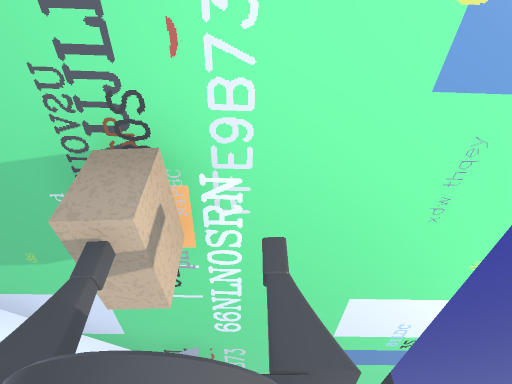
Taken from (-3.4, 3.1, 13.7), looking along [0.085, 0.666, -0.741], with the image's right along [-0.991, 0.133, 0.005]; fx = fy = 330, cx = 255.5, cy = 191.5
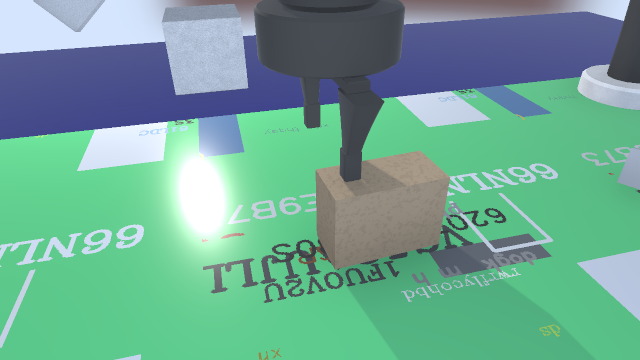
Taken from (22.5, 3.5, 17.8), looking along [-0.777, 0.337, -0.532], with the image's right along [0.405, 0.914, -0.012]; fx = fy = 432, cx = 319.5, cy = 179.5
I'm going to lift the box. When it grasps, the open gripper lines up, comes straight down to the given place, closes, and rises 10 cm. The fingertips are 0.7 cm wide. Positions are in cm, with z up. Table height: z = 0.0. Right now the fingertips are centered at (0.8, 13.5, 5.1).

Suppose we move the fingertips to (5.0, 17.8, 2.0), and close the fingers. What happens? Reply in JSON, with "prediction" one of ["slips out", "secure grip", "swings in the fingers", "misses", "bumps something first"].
{"prediction": "secure grip"}

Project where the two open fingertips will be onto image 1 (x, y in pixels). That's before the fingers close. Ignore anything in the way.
(90, 257) and (197, 255)

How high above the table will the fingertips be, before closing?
2.0 cm
